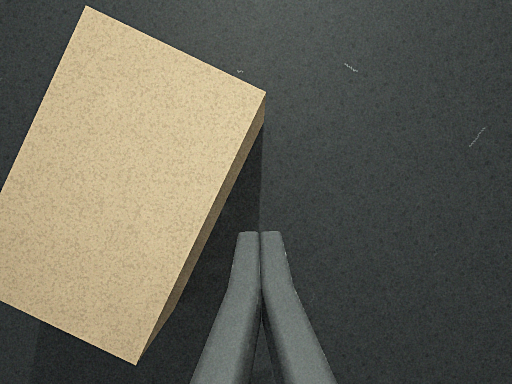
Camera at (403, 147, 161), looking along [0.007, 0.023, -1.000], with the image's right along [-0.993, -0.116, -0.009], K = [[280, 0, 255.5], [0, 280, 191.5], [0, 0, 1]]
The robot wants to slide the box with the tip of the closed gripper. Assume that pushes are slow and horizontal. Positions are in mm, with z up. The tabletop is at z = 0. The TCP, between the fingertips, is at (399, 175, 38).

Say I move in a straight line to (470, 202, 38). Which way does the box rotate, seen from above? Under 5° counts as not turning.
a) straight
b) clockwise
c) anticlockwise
b

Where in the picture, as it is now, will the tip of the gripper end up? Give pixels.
(92, 291)

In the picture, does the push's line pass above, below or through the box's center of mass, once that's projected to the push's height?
Below it

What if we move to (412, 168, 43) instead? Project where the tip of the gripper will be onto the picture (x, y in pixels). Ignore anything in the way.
(230, 232)

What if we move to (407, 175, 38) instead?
(242, 248)

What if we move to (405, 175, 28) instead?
(247, 244)

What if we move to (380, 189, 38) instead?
(299, 287)
